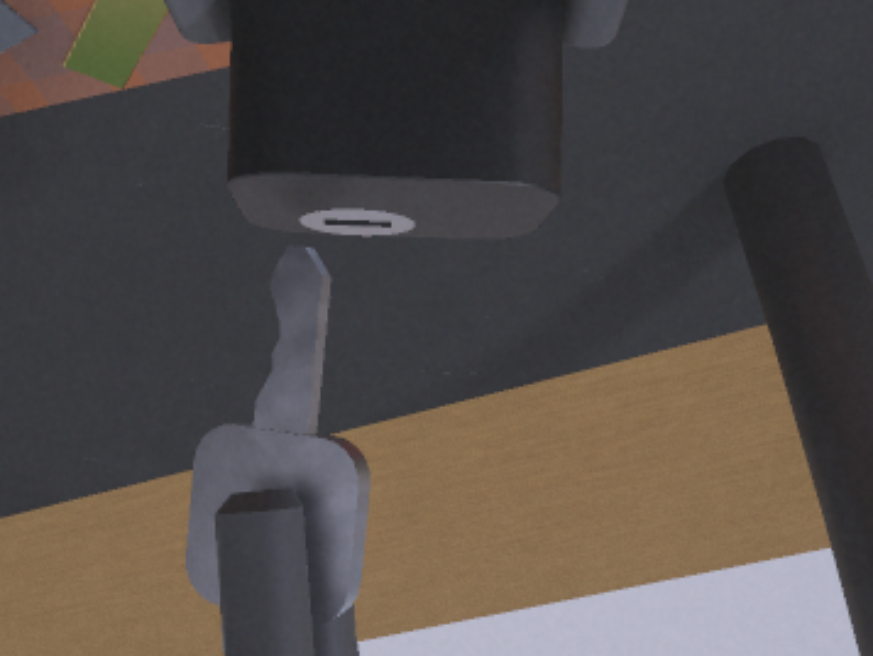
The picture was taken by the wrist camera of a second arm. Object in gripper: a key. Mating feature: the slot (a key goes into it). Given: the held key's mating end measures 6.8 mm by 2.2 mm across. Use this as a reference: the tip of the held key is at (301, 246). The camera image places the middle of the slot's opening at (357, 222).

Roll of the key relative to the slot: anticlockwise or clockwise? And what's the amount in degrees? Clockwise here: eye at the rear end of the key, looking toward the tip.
24 deg anticlockwise
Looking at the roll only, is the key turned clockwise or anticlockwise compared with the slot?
anticlockwise
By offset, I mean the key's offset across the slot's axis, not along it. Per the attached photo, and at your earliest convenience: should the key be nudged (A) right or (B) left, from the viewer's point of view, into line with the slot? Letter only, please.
A
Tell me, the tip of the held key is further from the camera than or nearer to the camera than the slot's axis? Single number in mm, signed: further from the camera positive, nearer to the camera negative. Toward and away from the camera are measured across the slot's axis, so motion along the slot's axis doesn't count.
-0.5
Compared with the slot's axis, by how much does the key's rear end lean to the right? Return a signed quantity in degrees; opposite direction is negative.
-4
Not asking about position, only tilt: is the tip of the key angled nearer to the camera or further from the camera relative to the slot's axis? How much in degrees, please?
7 deg nearer
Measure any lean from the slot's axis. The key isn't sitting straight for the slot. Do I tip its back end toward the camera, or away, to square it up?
Toward
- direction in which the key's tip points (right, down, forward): [0.10, -0.99, -0.06]
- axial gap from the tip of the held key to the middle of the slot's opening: 3.0 mm
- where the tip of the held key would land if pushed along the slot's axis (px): (301, 219)
